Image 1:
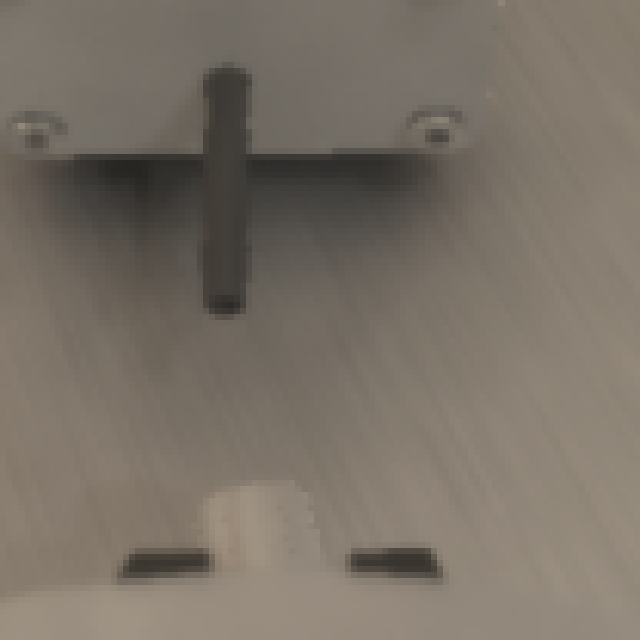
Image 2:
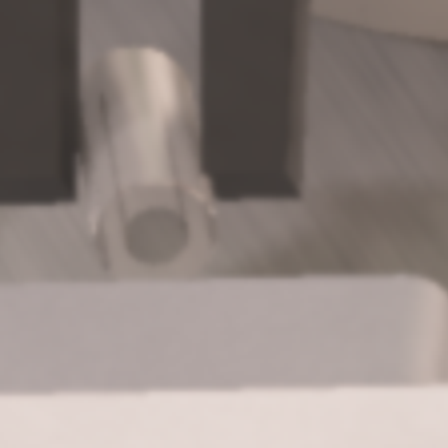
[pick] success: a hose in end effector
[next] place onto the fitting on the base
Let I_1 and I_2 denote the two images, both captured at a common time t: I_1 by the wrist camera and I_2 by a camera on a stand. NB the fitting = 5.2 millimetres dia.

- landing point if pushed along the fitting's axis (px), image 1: (251, 307)
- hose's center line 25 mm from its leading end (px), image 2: (131, 101)
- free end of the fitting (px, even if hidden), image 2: (165, 357)
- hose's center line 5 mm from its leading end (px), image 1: (261, 559)
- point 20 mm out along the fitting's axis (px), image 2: (186, 238)
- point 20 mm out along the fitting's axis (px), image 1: (222, 496)
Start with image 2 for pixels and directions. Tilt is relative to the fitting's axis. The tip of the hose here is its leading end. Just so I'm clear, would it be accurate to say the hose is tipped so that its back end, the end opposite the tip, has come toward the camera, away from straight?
No
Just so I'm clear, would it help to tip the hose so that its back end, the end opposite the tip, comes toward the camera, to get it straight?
Yes
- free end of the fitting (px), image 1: (224, 306)
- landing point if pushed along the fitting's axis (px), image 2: (133, 361)
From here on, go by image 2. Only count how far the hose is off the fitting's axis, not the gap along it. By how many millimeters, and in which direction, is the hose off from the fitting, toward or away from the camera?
0.9 mm away from the camera
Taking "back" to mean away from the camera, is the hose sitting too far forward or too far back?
too far back
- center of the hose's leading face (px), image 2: (156, 236)
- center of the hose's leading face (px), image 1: (251, 507)
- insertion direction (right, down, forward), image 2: [0.00, 0.47, -0.88]
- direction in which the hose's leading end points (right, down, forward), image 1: [-0.19, -0.75, 0.64]
